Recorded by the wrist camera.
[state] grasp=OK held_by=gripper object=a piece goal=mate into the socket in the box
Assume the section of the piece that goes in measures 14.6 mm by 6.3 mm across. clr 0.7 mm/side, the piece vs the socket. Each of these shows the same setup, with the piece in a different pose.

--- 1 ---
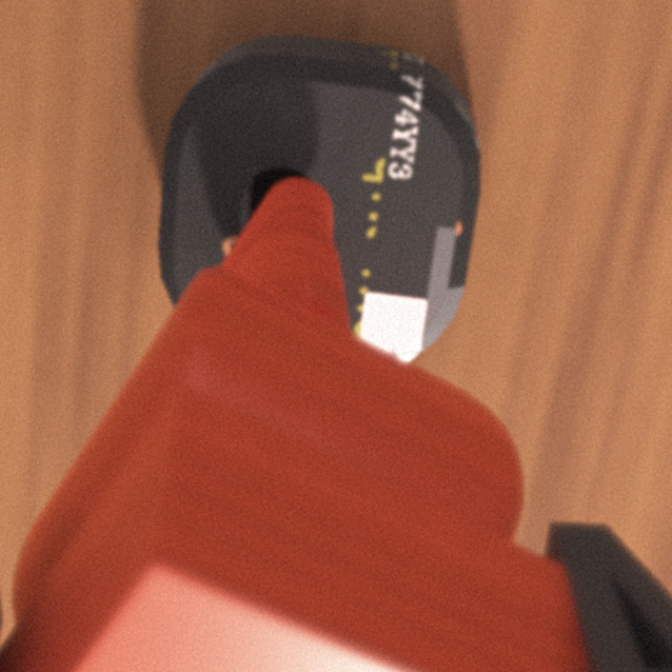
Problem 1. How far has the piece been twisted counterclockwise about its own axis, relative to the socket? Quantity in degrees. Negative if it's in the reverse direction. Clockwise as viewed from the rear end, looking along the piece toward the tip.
-25

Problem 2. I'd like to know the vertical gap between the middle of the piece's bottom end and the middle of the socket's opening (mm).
3.1

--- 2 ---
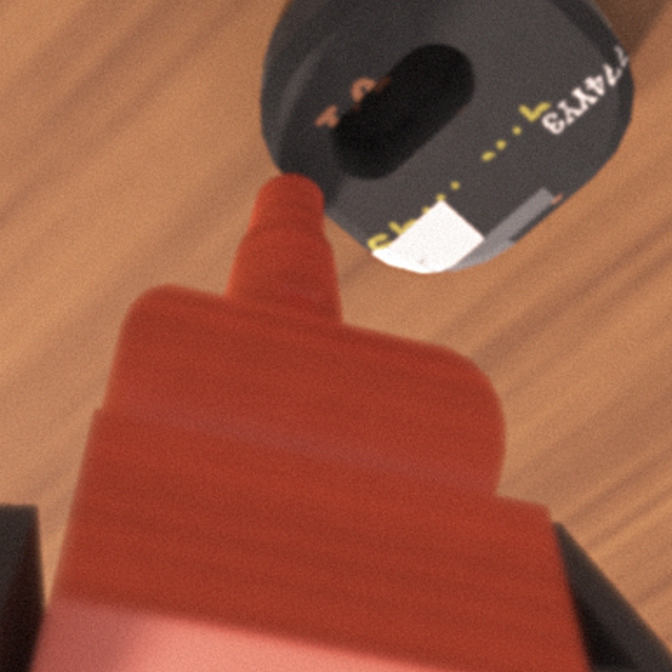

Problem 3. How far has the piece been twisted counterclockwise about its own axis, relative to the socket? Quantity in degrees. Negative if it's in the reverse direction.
29

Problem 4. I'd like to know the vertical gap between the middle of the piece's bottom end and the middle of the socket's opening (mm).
3.1
